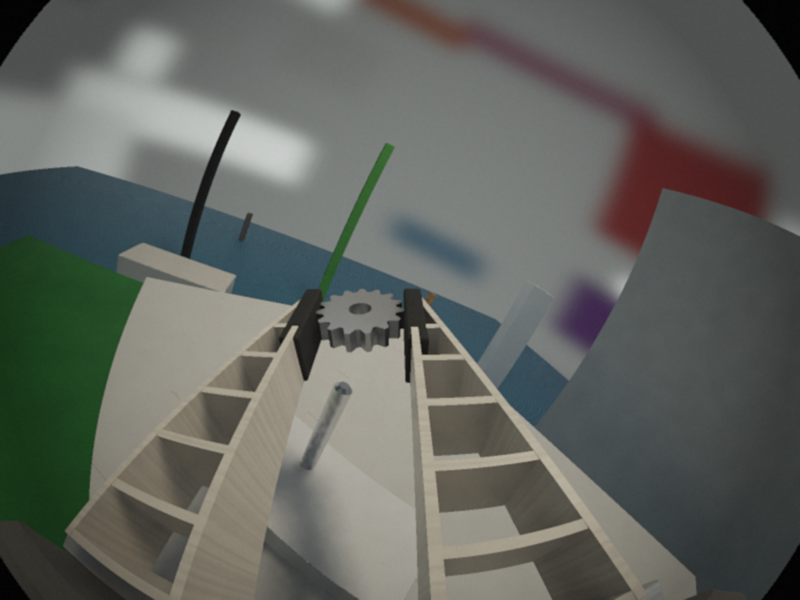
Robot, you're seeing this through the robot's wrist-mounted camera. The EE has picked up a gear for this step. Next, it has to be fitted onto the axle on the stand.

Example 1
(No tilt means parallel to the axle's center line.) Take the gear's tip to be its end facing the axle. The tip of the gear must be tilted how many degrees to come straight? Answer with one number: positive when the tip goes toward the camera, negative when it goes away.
+16°
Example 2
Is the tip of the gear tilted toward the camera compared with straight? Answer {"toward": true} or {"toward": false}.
{"toward": false}
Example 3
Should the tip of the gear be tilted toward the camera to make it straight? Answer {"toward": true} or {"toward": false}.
{"toward": true}
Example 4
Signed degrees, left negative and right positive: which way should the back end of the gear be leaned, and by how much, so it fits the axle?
+24°
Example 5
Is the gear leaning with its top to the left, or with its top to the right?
Top to the left
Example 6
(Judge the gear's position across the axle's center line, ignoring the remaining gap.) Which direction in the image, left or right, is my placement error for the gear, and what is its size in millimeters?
Left, 4.0 mm
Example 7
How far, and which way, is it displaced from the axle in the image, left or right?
4.0 mm left
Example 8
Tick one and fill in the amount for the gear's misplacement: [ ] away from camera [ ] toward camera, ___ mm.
Away from camera, 2.0 mm
